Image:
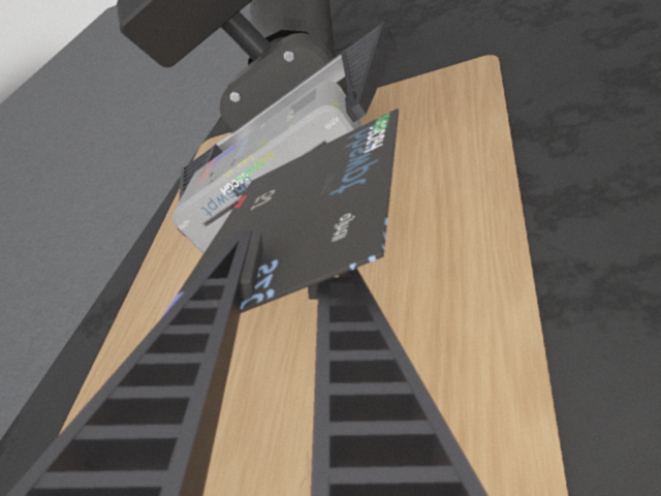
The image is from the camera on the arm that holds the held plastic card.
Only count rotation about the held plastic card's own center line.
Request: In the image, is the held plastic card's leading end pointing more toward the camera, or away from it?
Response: Away
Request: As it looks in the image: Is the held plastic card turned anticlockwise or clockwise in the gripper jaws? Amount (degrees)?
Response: Anticlockwise, 28 deg
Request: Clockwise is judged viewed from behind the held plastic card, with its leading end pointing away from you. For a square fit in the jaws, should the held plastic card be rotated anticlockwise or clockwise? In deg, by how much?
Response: Clockwise, 28 deg
